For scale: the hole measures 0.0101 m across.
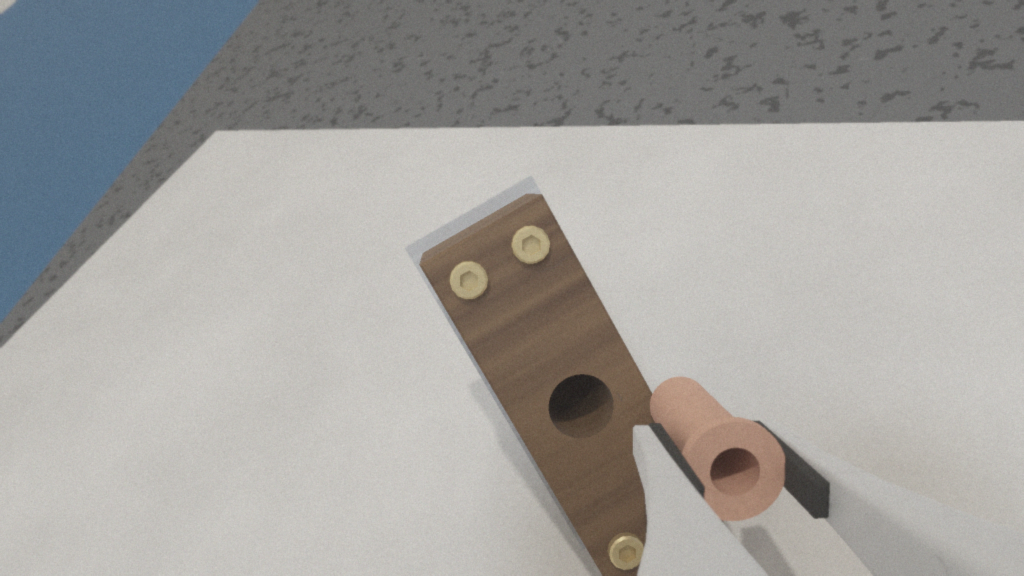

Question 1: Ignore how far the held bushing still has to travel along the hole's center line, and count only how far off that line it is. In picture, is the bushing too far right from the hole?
Yes

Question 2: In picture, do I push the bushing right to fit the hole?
No

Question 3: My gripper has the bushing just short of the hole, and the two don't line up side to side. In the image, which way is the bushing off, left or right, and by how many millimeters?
Right, 14.6 mm

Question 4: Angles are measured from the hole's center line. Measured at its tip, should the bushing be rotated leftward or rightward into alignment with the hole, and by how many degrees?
Leftward, 4°

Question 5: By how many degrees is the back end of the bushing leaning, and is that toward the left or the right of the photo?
4°, toward the left.

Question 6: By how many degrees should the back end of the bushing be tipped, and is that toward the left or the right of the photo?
4°, toward the right.
